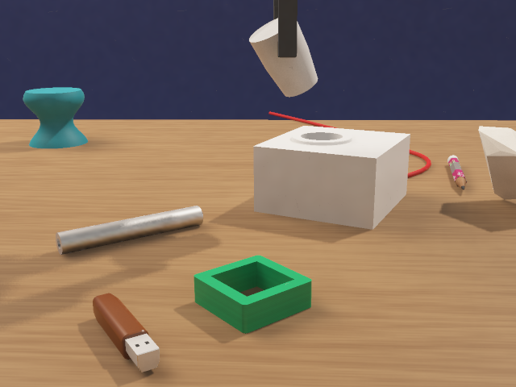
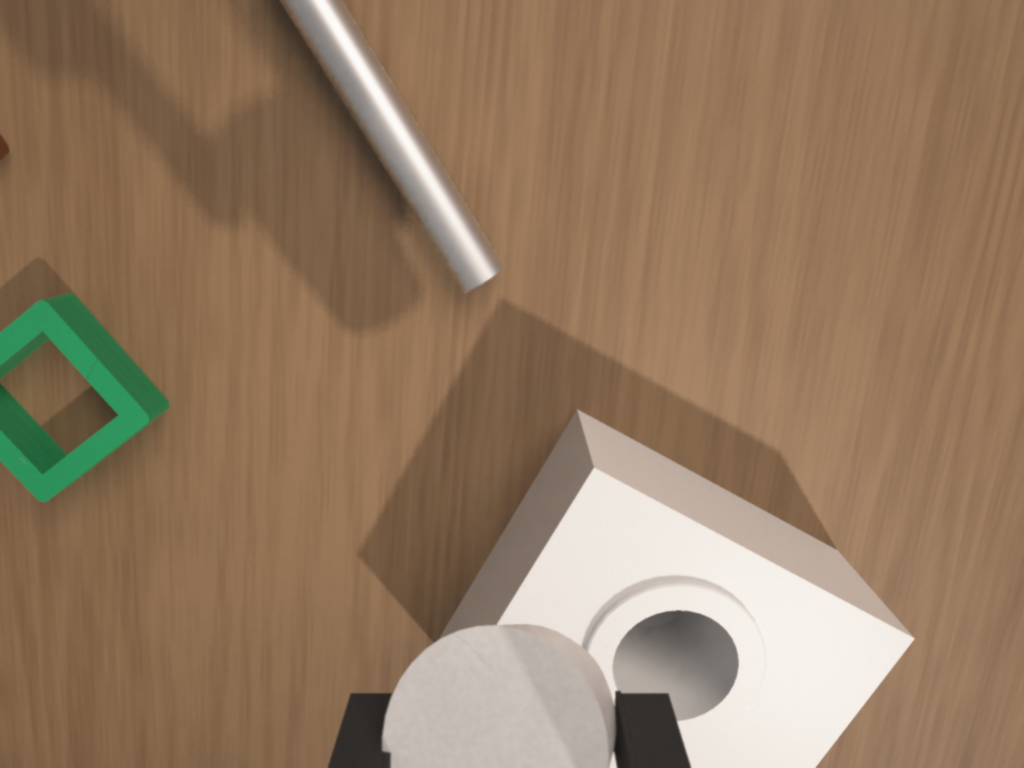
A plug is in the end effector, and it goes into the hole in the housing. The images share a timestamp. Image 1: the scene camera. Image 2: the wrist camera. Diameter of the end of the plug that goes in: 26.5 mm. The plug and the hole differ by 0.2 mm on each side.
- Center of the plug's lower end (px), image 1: (300, 86)
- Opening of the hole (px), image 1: (321, 136)
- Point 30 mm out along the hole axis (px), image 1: (322, 88)
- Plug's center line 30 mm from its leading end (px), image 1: (277, 40)
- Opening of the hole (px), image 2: (675, 666)
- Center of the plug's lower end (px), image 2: (546, 701)
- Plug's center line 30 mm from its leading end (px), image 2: (505, 734)
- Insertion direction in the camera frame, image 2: [0.00, -0.25, 0.97]
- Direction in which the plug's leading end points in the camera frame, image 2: [0.22, 0.23, 0.95]
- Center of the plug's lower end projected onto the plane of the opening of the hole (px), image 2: (538, 594)
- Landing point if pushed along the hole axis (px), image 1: (300, 145)

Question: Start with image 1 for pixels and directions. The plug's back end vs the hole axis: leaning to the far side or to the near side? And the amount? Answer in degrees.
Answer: Near side, 18°

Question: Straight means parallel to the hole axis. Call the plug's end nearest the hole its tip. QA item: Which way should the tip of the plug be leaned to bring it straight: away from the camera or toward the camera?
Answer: The tip should be leaned 18° toward the camera.

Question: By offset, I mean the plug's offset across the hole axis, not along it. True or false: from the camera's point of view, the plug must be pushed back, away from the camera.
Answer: True

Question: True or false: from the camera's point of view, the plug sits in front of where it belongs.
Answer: True

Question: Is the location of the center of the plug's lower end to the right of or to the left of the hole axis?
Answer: Left

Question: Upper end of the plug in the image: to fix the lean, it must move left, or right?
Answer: right

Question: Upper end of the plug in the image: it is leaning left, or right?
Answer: left

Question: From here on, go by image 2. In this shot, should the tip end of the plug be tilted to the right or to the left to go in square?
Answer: It should be tilted to the left.

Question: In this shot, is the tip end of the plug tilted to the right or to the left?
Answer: It's tilted to the right.

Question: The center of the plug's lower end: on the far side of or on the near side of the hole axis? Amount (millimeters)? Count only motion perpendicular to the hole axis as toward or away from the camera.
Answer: Near side, 23 mm

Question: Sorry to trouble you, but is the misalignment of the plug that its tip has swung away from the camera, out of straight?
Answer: Yes

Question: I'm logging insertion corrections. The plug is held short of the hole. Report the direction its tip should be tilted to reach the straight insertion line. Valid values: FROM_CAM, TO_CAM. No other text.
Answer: TO_CAM
